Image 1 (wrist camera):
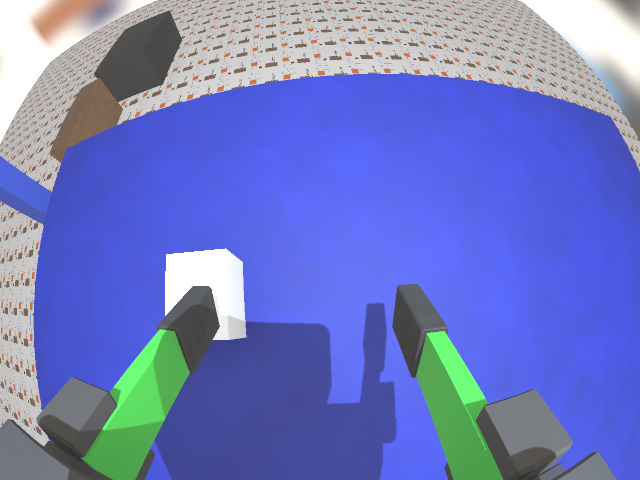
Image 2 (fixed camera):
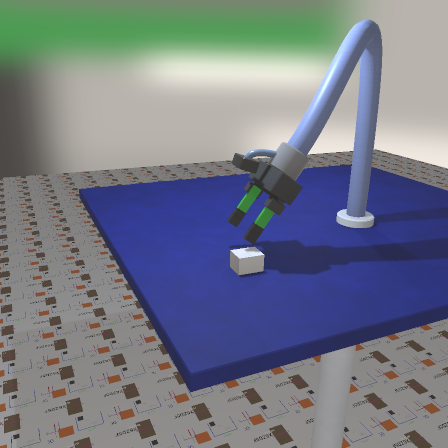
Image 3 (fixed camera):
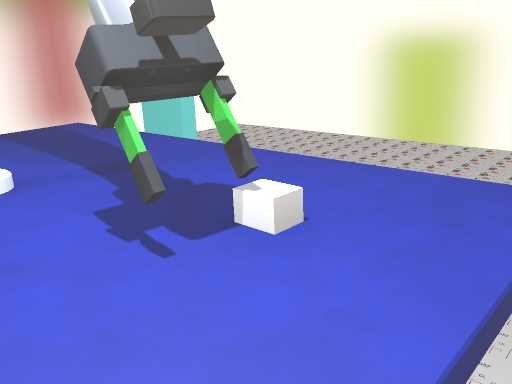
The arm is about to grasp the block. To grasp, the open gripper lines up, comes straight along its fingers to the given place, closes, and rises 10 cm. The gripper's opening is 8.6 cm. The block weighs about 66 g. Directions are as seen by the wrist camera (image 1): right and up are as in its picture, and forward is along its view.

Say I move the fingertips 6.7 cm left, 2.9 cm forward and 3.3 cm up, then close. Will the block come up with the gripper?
Yes
